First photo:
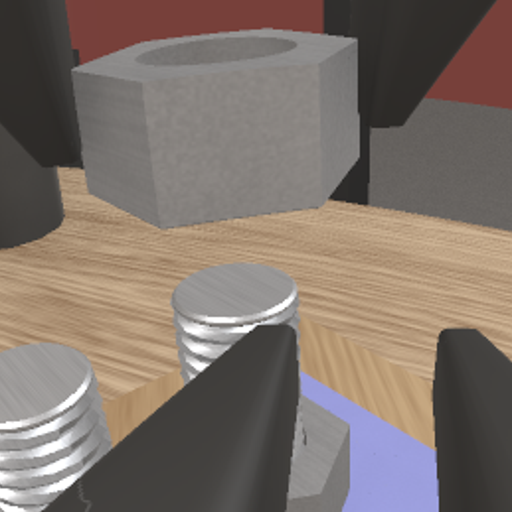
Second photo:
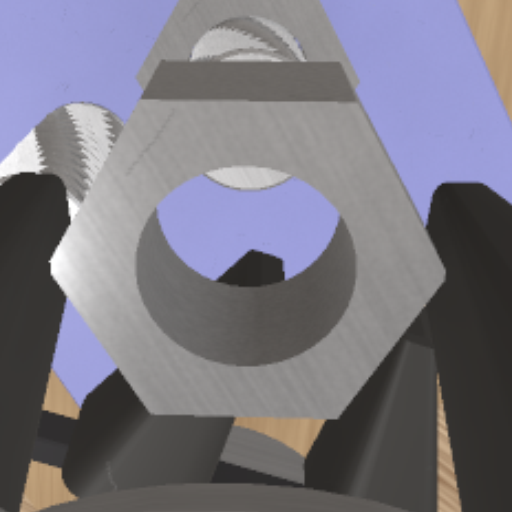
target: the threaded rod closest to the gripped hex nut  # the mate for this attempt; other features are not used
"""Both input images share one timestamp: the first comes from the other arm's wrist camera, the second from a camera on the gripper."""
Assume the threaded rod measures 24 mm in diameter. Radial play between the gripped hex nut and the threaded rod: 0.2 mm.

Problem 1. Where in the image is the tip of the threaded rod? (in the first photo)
(234, 288)
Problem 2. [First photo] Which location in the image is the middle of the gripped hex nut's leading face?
(225, 173)
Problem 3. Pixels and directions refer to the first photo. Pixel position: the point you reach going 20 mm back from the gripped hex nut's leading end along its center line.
(216, 52)
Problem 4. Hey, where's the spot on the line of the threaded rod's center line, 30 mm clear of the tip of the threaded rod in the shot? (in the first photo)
(222, 127)
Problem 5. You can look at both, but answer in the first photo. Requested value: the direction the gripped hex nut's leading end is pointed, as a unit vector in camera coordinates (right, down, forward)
[0.01, 0.81, 0.58]
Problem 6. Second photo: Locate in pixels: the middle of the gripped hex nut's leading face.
(248, 204)
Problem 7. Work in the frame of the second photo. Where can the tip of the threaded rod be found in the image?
(250, 123)
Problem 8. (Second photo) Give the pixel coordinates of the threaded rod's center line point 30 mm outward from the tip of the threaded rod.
(253, 181)
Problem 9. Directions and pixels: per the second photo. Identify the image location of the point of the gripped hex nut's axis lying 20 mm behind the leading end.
(245, 269)
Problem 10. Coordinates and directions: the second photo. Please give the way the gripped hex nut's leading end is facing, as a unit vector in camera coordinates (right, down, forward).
[0.05, -0.38, 0.92]
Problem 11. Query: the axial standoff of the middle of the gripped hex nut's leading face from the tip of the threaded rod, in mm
23.5 mm
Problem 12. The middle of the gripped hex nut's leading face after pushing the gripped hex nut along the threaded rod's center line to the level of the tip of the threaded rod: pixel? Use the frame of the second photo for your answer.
(246, 156)
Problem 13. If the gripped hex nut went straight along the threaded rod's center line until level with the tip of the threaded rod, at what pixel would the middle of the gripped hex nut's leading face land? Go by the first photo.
(235, 302)
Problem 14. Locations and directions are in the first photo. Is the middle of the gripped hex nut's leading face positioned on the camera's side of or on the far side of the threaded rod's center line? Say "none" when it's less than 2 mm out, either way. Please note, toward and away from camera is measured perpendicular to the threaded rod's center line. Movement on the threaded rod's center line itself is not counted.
camera's side
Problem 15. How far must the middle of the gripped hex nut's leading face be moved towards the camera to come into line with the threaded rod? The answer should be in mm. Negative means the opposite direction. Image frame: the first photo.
-5.4
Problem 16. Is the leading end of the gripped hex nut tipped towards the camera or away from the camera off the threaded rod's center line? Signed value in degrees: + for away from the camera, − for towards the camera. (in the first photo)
+2.0
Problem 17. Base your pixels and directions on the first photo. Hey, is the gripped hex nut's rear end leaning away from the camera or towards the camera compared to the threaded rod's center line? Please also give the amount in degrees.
towards, 2.0 deg
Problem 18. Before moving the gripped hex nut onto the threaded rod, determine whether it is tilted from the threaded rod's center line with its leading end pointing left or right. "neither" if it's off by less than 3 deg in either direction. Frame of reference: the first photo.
neither
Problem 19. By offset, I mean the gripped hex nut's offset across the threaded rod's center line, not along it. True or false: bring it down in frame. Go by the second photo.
False
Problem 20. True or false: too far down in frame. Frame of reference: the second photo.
True
